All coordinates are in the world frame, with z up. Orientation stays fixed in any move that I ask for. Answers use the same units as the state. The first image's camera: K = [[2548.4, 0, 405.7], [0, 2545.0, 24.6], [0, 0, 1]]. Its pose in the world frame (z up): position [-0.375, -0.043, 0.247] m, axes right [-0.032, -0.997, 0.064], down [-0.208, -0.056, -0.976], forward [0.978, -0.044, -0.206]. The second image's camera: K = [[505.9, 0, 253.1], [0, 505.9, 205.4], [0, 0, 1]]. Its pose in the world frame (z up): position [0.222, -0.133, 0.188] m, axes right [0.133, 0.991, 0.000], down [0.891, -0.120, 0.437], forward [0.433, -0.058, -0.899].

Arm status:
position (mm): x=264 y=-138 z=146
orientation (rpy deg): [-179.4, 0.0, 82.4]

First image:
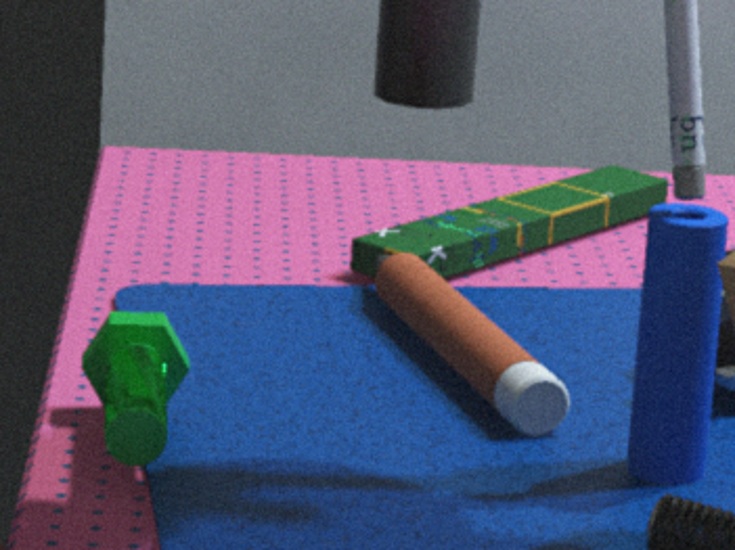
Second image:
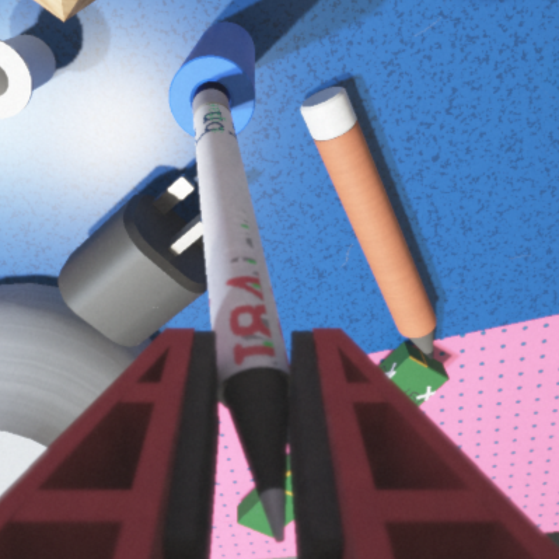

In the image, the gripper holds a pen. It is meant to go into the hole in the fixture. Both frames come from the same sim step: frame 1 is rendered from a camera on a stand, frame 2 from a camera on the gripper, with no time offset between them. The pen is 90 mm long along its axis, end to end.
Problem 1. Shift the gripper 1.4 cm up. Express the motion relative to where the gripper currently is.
x=0 y=0 z=14
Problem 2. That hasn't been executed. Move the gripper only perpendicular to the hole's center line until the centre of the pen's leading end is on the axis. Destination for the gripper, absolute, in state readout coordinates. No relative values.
x=264 y=-138 z=146
